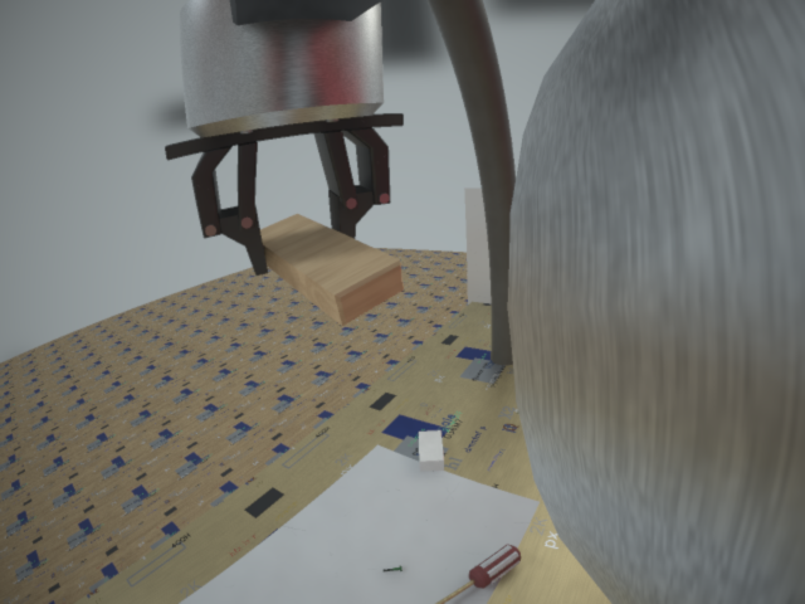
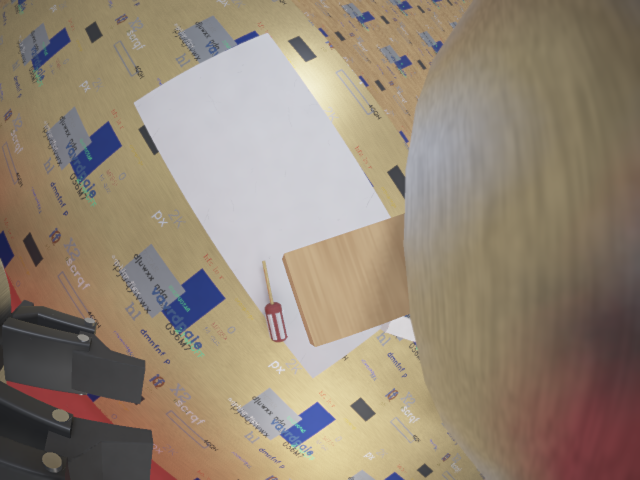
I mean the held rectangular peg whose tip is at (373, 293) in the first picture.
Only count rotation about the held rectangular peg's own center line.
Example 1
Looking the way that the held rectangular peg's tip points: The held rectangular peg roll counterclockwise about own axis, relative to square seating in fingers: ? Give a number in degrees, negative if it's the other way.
-7

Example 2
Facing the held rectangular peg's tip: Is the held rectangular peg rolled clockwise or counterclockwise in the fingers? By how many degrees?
Counterclockwise, 7°
